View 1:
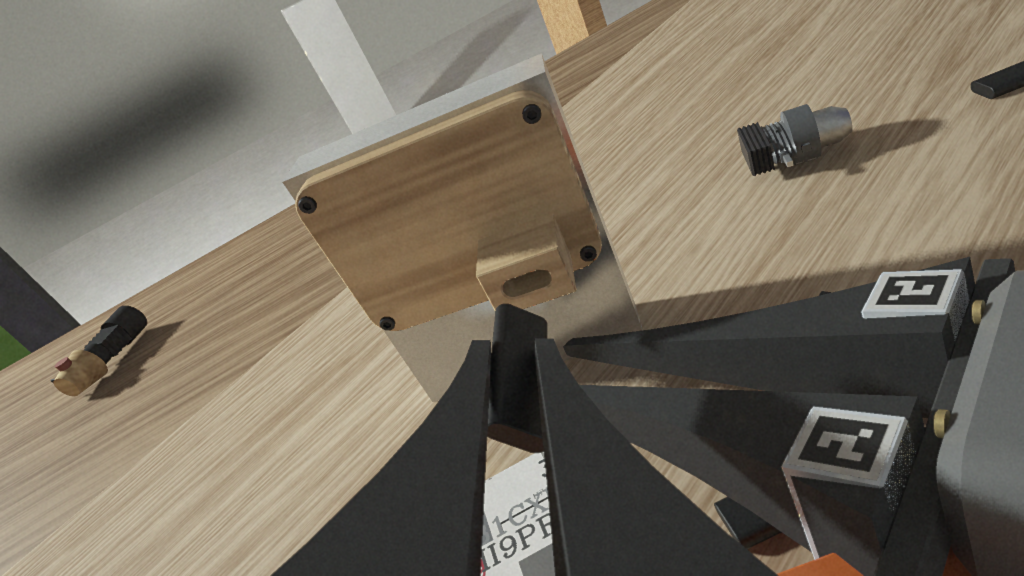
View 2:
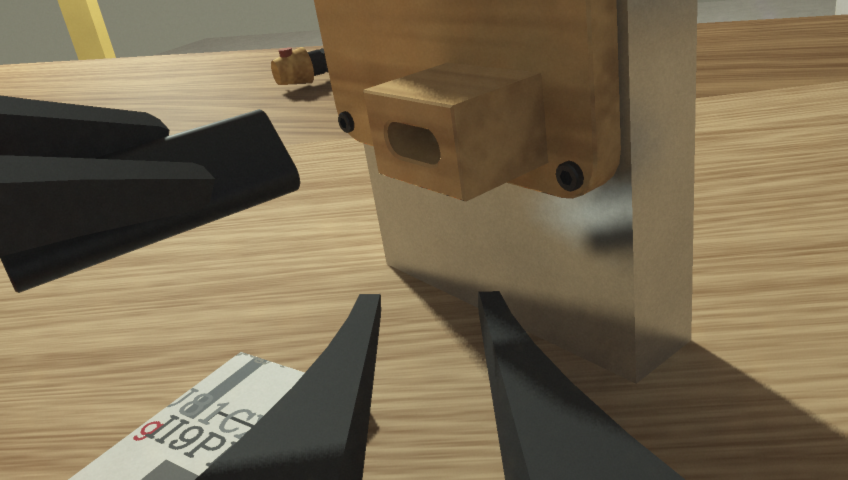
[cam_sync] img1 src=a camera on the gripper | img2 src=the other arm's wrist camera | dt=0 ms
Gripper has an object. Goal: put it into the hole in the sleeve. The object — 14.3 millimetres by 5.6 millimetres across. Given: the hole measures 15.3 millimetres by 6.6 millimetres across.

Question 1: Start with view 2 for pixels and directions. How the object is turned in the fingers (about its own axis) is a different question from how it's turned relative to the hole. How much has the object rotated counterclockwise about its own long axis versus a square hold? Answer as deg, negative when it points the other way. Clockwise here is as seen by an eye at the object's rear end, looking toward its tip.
-27

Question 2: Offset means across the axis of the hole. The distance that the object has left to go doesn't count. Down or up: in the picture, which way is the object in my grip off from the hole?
up

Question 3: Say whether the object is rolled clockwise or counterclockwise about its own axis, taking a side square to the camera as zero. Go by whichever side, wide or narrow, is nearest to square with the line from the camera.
Counterclockwise

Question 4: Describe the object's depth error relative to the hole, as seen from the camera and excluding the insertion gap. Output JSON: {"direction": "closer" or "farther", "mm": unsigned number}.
{"direction": "closer", "mm": 3.0}

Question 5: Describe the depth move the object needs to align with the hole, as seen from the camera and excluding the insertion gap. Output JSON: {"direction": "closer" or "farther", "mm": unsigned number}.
{"direction": "farther", "mm": 3.0}

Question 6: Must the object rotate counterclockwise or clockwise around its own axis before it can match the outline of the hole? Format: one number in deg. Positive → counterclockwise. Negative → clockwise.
48

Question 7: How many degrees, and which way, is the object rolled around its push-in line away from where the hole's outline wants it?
48° clockwise.

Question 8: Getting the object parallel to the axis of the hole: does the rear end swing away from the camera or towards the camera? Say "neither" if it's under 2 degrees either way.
Towards

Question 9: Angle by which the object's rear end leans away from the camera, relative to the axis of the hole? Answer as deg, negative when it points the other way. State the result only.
3

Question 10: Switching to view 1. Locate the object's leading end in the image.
(521, 317)

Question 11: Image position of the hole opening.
(526, 284)

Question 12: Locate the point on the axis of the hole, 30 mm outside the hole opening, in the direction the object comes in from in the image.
(530, 350)

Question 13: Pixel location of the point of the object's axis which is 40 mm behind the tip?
(516, 438)

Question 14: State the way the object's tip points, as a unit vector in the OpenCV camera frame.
[0.04, -0.59, 0.81]

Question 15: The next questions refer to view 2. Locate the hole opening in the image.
(410, 143)

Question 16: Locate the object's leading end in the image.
(279, 149)

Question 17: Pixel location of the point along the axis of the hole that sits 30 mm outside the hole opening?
(260, 202)

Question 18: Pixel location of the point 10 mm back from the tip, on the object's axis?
(218, 169)

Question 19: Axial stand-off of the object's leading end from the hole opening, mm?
25.1 mm

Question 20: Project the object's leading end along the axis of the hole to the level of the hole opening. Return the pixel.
(406, 104)

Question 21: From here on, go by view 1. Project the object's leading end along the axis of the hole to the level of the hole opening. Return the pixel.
(519, 264)

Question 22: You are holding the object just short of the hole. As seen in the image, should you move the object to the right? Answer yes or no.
Yes
